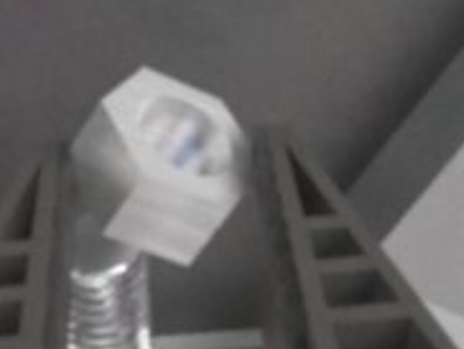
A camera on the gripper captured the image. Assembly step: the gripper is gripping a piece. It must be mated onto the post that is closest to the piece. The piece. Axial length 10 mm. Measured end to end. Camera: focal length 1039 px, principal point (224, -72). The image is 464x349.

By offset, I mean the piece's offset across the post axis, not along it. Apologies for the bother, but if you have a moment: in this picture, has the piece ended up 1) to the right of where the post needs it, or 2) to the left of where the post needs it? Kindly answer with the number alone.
1

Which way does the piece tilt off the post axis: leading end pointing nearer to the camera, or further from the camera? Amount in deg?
further, 8°

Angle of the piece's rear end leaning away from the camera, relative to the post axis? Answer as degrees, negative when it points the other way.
-8

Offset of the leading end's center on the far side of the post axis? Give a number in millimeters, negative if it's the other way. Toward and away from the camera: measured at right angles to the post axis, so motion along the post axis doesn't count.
0.4

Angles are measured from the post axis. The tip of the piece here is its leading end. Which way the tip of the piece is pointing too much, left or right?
It points too much to the left.

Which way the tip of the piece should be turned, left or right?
It should be turned to the right.

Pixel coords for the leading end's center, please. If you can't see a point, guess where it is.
(144, 192)

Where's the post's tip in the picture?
(98, 241)

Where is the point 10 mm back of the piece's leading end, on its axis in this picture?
(184, 135)

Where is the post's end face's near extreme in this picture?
(99, 274)

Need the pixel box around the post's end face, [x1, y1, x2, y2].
[51, 210, 144, 274]

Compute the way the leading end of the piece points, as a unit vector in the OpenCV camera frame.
[-0.51, 0.76, 0.40]

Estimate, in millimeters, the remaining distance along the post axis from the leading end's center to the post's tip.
6.5 mm

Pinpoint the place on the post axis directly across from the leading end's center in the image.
(94, 198)

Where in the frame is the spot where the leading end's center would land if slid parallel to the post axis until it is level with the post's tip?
(146, 234)
